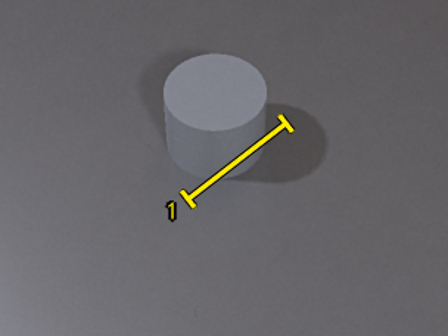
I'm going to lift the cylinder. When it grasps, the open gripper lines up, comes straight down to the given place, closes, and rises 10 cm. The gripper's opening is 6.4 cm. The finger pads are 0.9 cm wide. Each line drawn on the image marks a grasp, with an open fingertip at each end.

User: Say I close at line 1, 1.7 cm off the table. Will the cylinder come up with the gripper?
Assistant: No
